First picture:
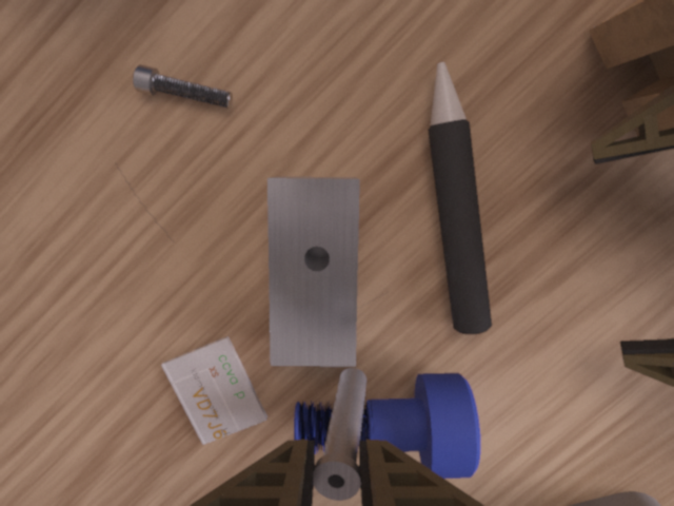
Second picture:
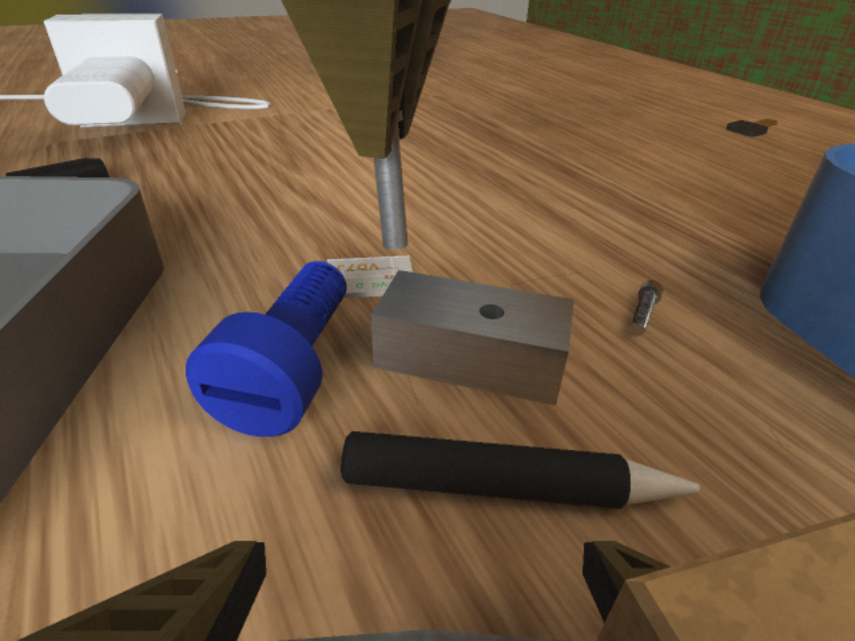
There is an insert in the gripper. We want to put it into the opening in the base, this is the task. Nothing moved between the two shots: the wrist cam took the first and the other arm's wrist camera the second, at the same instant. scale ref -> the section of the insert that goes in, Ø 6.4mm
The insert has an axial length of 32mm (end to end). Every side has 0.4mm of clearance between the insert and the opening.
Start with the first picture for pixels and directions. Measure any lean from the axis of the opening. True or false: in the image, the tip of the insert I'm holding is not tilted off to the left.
True

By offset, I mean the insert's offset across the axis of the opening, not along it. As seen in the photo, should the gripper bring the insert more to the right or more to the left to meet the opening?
It should bring it more to the left.

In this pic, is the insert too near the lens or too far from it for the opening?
Too far

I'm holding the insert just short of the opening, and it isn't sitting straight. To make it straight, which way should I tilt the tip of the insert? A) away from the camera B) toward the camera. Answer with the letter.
A

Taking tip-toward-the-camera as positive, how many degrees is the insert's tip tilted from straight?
7 degrees

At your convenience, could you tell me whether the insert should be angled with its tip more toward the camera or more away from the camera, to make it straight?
Away
